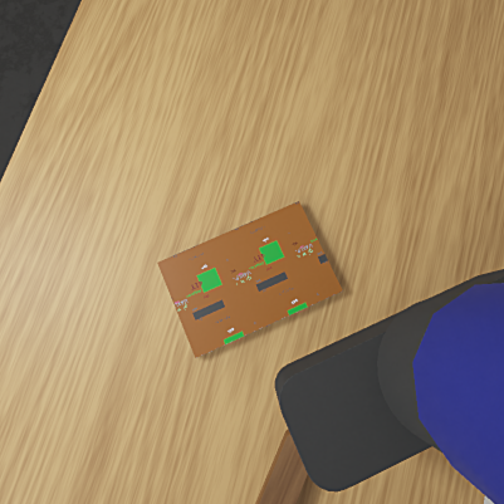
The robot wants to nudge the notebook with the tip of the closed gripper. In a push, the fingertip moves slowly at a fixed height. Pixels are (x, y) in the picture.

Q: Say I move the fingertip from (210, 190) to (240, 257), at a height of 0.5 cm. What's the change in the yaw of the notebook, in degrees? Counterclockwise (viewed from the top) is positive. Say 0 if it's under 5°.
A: 0

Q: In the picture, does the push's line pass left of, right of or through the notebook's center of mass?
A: Through it

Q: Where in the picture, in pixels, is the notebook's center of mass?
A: (249, 277)
